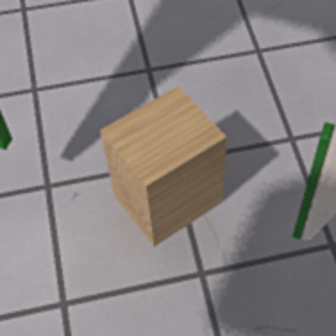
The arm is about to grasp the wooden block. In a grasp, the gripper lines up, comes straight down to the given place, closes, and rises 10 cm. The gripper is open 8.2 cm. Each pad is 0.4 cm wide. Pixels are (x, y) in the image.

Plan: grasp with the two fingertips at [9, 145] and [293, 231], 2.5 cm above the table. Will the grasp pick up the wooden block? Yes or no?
No
